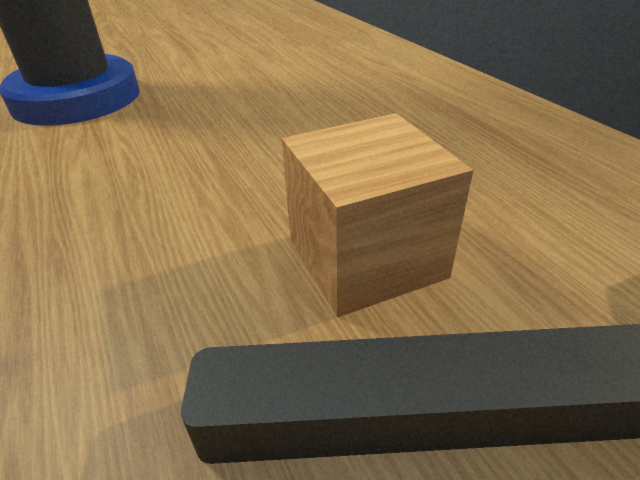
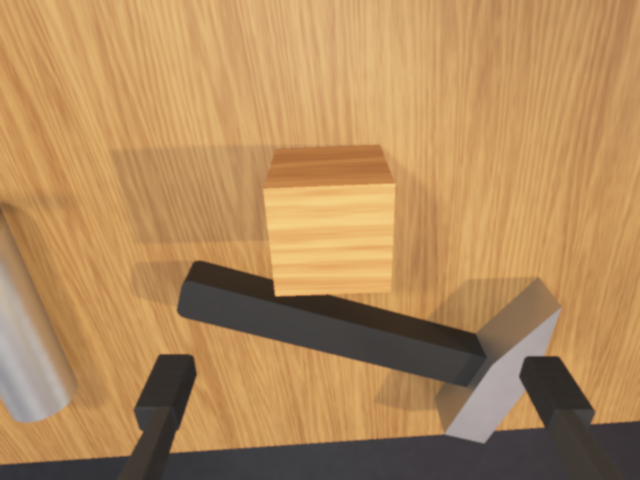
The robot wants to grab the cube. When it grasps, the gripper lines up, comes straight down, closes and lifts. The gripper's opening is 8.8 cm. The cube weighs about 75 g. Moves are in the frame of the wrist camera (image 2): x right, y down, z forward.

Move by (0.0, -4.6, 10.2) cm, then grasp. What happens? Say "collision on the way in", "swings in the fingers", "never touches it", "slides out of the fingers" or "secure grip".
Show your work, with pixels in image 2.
Open fingertips: (253, 216) and (427, 216)
Their height above the table: 0.6 cm
Way in: clear.
The fingers overlap it by 4.4 cm from their tips.
Width at the pads: 5.0 cm
Once gripped, the pads press on it head-on.
Weight: about 75 g
Center of mass: (330, 216), 0.9 cm horizontally from the middle of where it's gripped
The pads can hold that.
Answer: secure grip

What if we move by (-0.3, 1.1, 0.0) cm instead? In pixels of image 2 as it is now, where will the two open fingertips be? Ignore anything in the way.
(185, 406) and (509, 408)

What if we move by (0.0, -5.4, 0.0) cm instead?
(196, 165) and (520, 166)

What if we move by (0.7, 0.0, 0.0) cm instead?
(220, 364) and (545, 366)

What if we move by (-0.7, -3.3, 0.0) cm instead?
(171, 243) and (496, 245)

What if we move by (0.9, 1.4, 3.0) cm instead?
(246, 382) and (506, 383)

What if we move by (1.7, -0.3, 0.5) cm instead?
(259, 348) and (571, 350)

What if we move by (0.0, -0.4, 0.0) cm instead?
(196, 349) and (520, 351)
